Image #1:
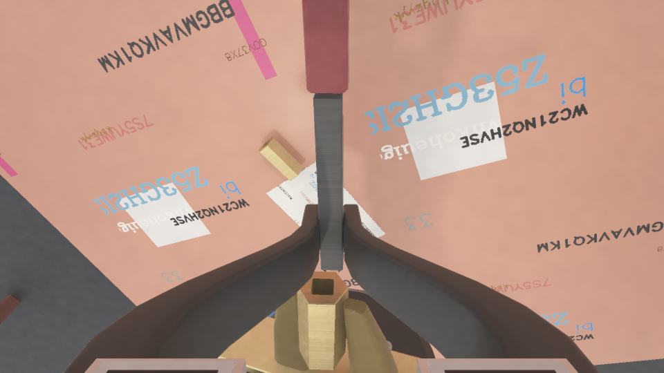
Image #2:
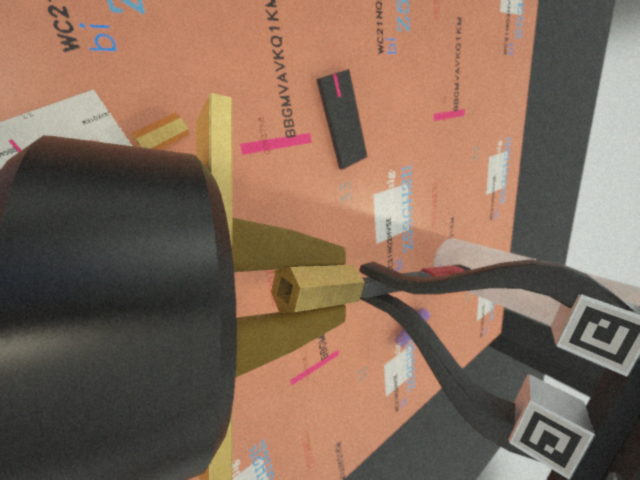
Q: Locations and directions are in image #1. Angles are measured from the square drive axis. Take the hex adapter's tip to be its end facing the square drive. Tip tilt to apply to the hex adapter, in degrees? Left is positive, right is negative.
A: +2°
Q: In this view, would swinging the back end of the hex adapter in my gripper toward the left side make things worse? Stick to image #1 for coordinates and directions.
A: Yes
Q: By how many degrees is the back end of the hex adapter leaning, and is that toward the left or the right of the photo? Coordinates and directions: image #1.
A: 2°, toward the left.
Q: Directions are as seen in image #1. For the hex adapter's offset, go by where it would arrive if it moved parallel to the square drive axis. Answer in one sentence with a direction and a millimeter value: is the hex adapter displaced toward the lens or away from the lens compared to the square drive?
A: It is displaced 0.8 mm toward the lens.
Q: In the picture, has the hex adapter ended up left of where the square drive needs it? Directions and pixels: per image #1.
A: Yes
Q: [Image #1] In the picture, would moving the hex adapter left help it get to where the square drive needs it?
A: No
